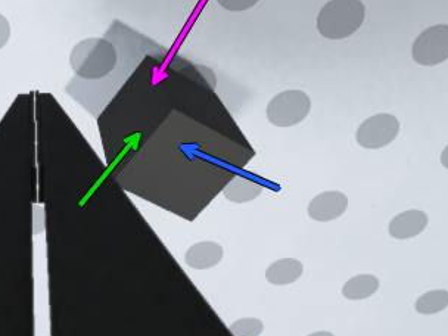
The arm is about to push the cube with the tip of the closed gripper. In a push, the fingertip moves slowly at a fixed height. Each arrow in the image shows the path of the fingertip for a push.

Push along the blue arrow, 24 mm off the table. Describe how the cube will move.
It slides along with almost no turn.
